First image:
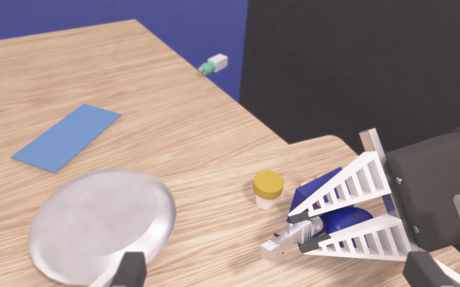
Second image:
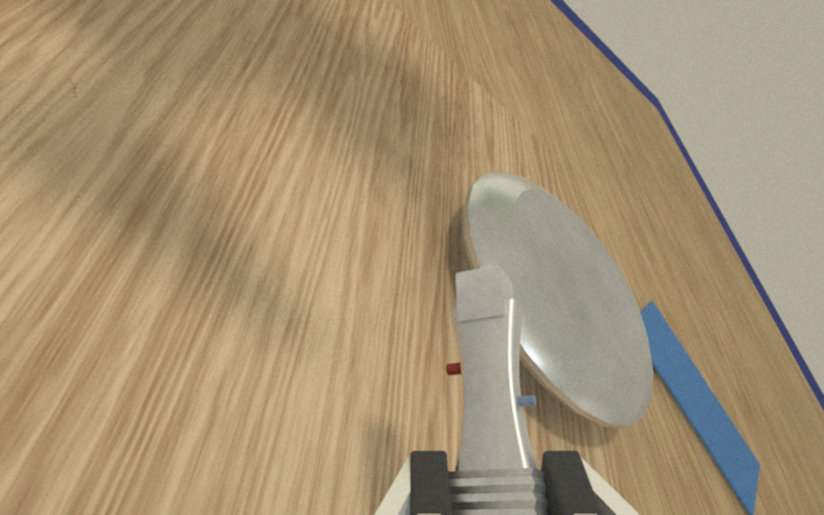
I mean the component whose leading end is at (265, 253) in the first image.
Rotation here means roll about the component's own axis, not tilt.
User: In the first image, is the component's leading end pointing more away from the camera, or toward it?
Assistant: Toward

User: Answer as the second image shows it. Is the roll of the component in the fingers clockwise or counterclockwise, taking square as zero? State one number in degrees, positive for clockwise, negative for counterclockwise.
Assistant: -24

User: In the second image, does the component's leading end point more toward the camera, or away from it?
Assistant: Away
